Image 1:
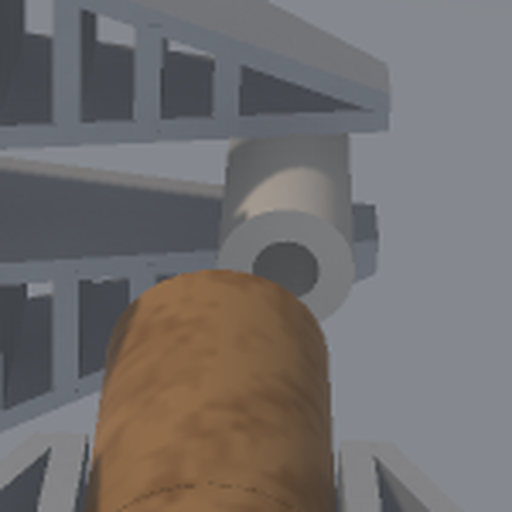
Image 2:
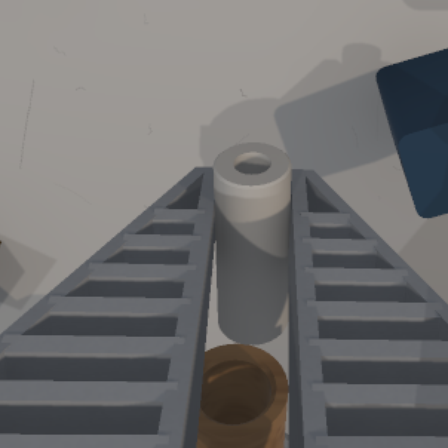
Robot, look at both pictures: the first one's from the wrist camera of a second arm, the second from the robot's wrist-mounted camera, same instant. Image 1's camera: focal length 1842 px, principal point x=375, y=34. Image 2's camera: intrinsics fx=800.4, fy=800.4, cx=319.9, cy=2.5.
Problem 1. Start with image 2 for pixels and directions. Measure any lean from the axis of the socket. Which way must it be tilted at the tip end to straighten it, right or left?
left
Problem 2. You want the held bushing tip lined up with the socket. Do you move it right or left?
Left
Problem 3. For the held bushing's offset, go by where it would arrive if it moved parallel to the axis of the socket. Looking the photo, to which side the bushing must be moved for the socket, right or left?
Left
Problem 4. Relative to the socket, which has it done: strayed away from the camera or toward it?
away
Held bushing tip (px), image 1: x=285, y=271
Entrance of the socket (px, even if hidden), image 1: x=217, y=364
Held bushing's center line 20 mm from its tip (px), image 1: x=288, y=162
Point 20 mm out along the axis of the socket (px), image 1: x=223, y=231
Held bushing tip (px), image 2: x=253, y=317
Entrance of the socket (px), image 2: x=234, y=387
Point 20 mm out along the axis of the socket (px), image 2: x=237, y=293
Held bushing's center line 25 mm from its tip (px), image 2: x=252, y=189
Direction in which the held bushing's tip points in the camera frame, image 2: [-0.03, 0.91, 0.41]
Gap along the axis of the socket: 0.010 m
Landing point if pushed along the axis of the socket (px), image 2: x=251, y=360
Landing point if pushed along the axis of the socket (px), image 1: x=286, y=339
